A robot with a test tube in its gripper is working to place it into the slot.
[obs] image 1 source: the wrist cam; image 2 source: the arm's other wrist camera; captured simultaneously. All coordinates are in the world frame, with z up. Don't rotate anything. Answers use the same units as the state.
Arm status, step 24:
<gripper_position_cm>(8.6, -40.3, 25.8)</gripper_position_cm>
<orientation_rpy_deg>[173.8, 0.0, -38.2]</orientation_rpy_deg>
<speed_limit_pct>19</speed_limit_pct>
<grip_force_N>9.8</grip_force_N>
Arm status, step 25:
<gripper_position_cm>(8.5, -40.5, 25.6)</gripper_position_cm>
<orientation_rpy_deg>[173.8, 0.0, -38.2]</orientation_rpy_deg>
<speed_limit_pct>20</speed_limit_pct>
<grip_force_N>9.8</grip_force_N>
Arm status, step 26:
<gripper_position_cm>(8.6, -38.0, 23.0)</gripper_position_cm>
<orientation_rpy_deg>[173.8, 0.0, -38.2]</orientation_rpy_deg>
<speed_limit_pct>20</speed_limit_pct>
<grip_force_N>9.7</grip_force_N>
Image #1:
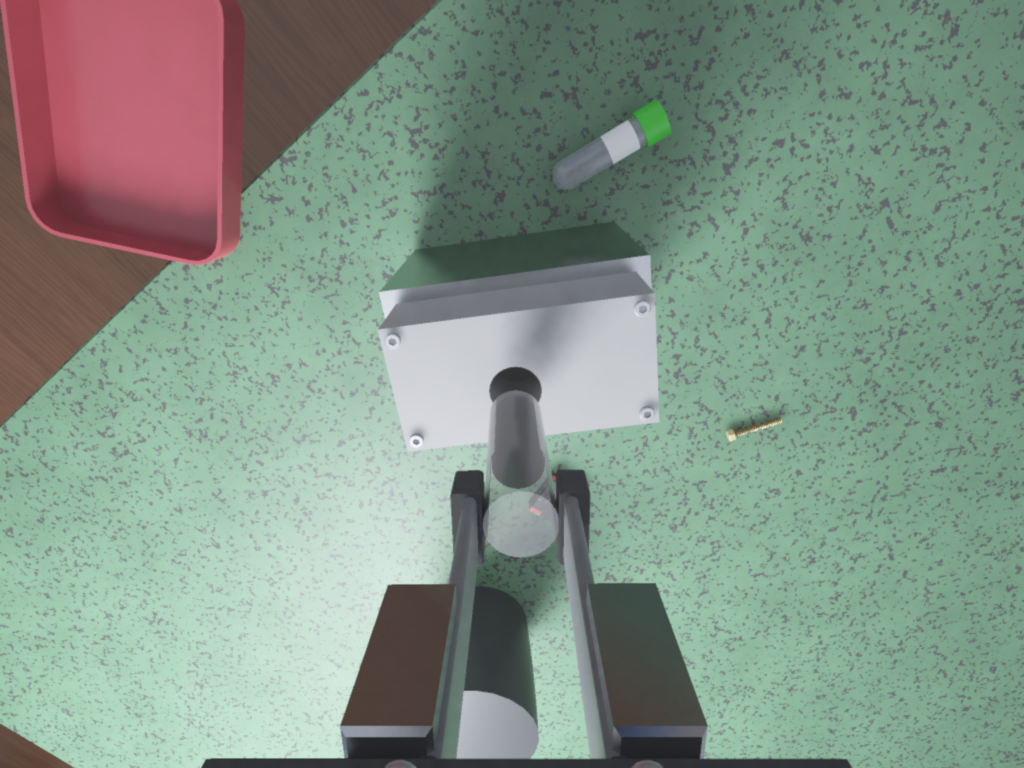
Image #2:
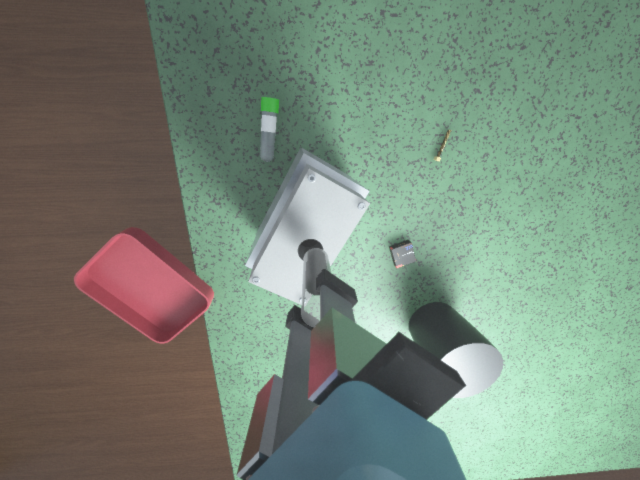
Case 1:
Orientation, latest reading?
[173.8, 0.0, -38.2]

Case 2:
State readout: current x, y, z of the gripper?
(8.6, -38.0, 23.0)
